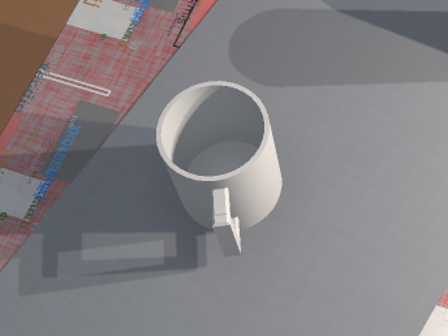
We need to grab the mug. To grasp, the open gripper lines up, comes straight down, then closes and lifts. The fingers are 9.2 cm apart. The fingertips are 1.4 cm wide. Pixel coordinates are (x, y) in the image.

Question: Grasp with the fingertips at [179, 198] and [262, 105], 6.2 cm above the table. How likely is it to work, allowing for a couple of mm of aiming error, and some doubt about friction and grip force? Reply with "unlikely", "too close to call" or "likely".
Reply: likely
